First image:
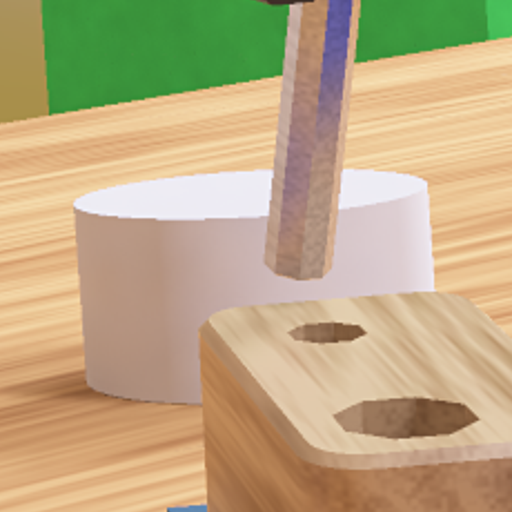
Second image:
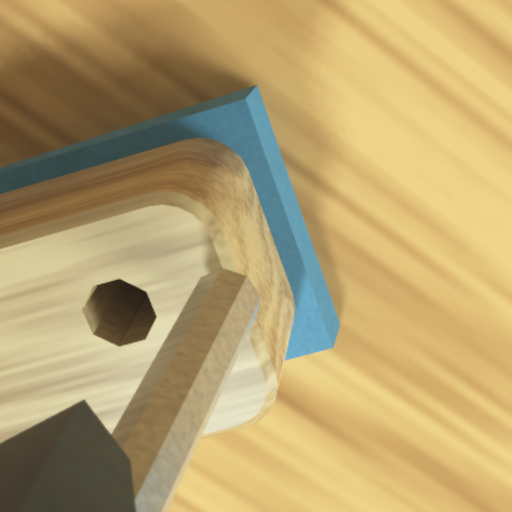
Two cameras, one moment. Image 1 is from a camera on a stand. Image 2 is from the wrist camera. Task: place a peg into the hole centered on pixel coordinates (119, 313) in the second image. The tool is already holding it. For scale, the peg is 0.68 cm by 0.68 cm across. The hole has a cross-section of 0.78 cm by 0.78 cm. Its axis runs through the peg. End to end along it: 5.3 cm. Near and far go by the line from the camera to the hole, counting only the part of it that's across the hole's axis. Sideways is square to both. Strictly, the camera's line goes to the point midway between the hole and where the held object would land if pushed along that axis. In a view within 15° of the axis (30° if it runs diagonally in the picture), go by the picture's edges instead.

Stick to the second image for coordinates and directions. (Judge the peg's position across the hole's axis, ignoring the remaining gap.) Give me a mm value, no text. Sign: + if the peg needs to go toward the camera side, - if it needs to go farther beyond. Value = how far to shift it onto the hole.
-9.4

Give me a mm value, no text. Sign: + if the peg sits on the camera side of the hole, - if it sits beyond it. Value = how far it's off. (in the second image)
9.4

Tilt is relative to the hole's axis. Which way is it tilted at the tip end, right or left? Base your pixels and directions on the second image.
right

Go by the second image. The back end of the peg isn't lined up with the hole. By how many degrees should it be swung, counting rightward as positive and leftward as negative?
+3°

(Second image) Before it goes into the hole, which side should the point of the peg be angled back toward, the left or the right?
It should be angled back toward the left.

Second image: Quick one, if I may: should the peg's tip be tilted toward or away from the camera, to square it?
Away

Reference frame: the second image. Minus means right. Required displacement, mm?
9.9 mm

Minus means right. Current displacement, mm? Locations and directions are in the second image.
-9.9 mm

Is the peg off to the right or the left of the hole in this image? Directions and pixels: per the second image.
The right
